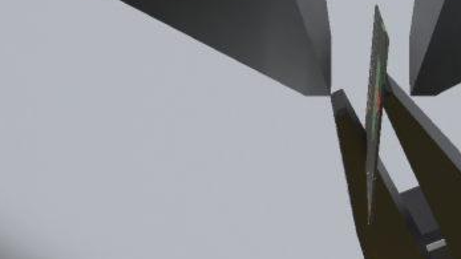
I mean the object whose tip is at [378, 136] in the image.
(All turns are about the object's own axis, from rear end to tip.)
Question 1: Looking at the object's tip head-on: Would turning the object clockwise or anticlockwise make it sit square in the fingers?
Anticlockwise

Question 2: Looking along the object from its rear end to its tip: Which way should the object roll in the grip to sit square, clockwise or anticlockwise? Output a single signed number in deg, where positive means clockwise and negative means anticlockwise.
28

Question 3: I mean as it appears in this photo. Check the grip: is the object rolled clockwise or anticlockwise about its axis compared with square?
Clockwise
